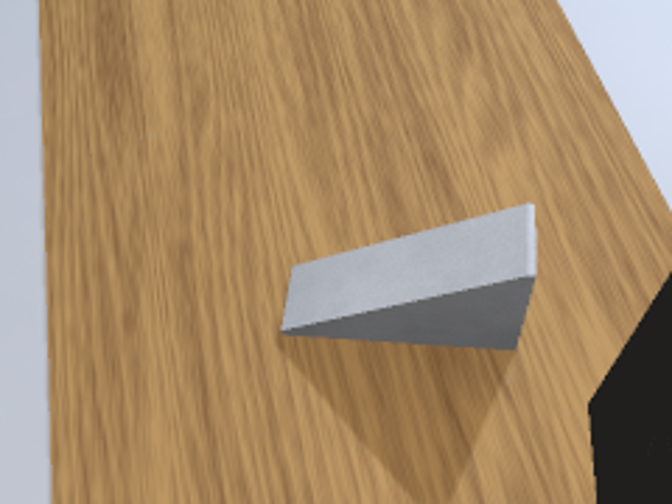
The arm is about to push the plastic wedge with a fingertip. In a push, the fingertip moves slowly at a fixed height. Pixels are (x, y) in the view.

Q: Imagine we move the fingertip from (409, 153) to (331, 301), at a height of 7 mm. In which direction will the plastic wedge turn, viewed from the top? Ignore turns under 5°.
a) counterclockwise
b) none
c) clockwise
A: a
